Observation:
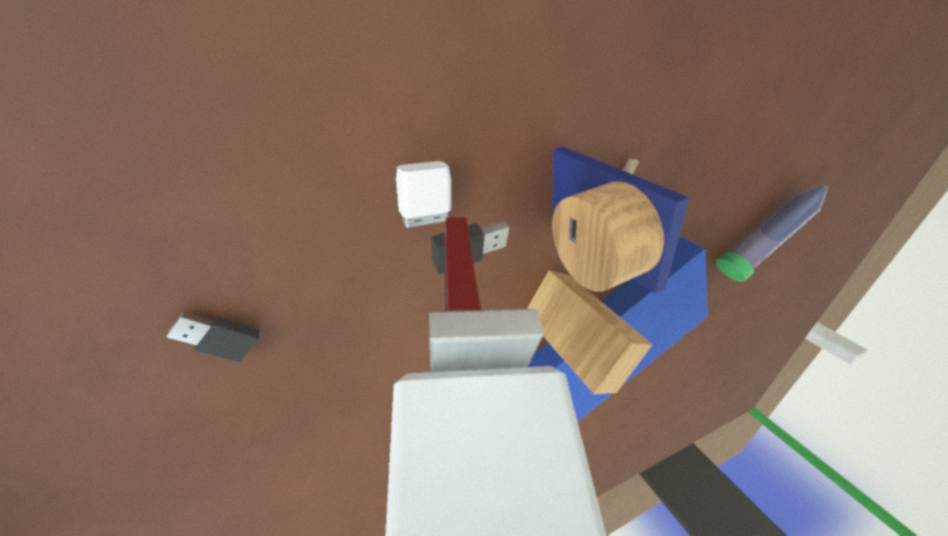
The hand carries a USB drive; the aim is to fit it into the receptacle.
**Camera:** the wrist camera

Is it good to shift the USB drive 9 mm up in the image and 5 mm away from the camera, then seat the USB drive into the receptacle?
No. That move goes the wrong way. Tilt the USB drive's tail end 2 deg down in the image, pivoting on its leading end. Twist it 18 deg counterclockwise, as seen from its tail end. Move the USB drive 9 mm down in the image and 5 mm away from the camera. Then slide it straight in.
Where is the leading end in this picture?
(505, 233)
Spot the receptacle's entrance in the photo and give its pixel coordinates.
(572, 230)
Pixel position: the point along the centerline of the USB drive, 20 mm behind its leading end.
(462, 247)
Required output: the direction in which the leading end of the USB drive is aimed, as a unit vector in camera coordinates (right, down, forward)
[0.91, -0.30, 0.29]
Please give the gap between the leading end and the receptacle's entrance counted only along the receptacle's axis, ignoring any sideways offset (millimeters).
34
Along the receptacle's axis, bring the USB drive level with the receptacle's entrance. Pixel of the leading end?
(571, 209)
